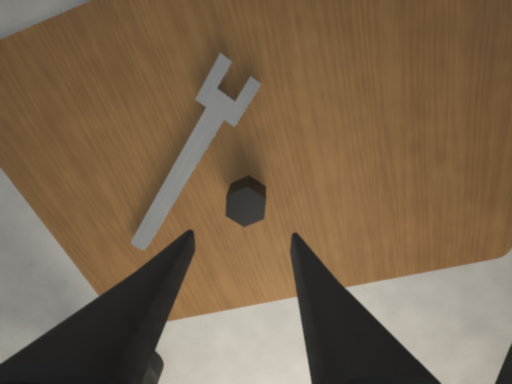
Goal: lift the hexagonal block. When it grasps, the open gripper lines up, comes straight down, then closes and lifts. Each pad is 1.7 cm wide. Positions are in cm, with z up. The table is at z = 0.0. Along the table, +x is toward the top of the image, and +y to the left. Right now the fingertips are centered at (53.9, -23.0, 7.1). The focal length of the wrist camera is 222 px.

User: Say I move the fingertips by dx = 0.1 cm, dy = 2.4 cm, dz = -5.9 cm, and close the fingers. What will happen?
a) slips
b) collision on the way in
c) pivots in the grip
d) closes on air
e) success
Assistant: b

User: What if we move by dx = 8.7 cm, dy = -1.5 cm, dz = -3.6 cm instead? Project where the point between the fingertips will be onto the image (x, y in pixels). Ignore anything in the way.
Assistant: (268, 90)

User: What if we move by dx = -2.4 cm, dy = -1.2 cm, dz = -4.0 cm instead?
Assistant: (261, 237)
